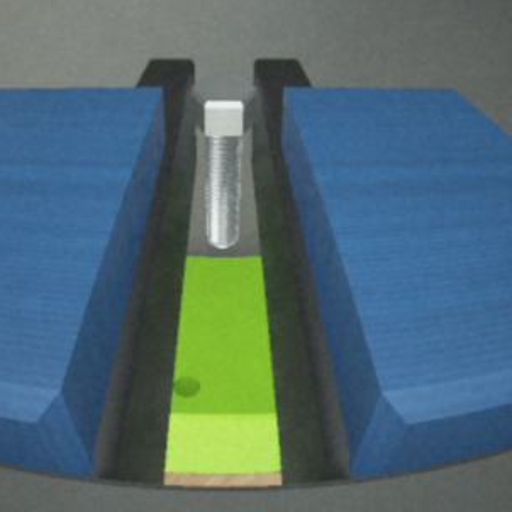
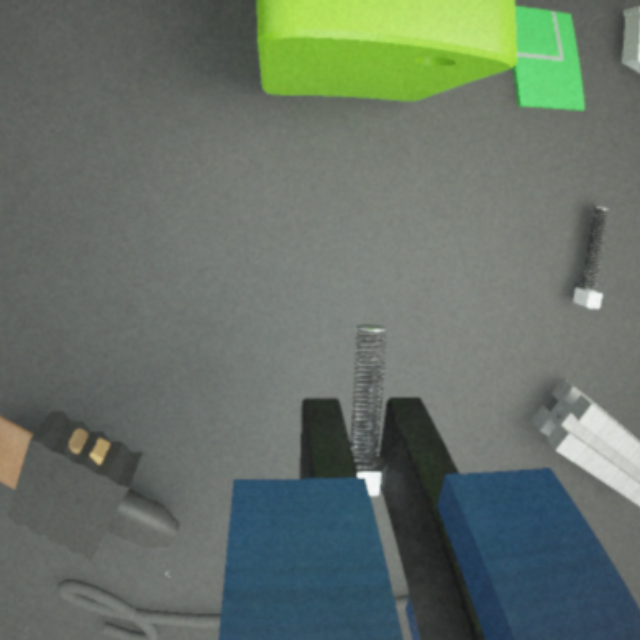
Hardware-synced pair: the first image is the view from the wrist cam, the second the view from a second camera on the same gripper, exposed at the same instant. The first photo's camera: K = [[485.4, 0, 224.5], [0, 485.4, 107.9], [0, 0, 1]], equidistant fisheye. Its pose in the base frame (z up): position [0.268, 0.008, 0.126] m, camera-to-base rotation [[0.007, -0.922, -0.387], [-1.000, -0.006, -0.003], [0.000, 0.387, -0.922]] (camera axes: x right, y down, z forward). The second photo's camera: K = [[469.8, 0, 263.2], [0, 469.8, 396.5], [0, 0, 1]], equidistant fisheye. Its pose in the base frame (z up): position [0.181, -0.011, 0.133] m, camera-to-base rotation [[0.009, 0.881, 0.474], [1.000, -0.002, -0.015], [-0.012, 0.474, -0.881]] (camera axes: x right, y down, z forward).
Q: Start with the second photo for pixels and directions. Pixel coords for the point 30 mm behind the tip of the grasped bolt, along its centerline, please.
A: [361, 473]

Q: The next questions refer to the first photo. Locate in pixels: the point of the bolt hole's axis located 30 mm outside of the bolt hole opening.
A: [179, 308]

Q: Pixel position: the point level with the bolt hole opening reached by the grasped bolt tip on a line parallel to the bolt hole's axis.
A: [223, 382]

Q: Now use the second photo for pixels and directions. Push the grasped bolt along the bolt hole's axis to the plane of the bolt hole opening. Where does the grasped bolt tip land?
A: [380, 56]

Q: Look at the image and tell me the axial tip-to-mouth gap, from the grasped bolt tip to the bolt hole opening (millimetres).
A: 49 mm

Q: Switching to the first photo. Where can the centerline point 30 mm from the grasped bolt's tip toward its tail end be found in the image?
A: [223, 104]

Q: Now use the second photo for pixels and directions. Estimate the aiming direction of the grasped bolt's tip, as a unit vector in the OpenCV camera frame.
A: [0.00, -0.95, -0.30]

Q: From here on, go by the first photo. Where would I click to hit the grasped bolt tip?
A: [222, 236]

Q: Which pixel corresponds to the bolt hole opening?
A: [186, 386]

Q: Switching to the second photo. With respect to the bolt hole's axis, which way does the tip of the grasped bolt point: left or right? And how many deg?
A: left, 2.4°

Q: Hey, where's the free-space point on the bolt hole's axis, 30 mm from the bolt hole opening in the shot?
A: [430, 229]

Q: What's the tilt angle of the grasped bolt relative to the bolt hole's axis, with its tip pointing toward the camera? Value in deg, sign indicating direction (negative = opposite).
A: -10.4

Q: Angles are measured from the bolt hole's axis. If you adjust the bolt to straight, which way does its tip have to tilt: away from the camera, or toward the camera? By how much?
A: Toward the camera, 10.4 degrees

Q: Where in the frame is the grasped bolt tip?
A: [371, 326]

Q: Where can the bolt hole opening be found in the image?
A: [435, 61]

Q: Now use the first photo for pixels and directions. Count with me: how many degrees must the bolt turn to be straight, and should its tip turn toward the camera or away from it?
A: 10.6 degrees, toward the camera.

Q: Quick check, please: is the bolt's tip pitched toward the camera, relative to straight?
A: No
